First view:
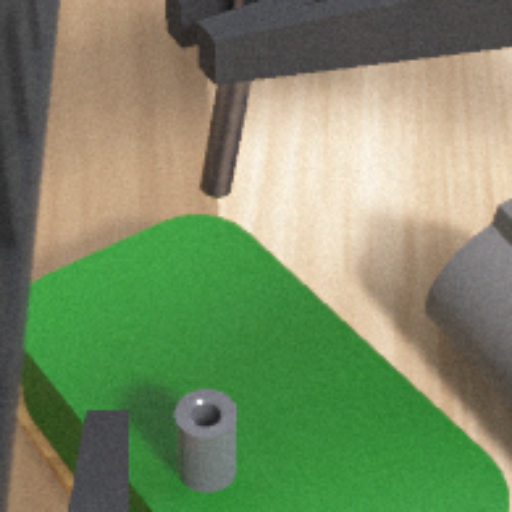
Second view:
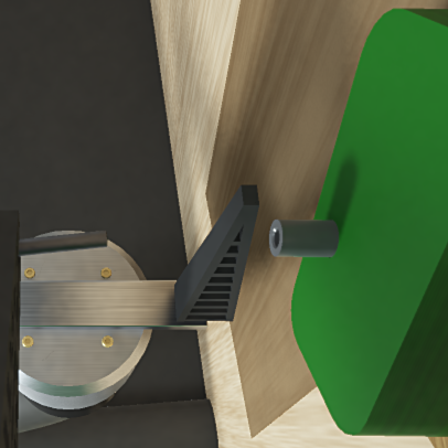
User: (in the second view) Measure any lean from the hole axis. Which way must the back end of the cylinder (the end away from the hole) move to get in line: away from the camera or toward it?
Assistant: Away from the camera
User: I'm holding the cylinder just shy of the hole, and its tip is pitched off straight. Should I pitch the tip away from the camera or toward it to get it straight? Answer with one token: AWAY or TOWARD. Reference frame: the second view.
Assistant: TOWARD
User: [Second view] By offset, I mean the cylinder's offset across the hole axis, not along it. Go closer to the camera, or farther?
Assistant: Farther.
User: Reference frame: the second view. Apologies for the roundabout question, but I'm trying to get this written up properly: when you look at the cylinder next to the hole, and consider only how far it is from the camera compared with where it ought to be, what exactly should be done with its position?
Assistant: Move it farther from the camera
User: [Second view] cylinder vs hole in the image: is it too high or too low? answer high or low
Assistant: low
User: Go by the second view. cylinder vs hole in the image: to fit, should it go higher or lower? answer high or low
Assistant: high
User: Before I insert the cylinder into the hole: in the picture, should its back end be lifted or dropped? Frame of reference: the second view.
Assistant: Lifted
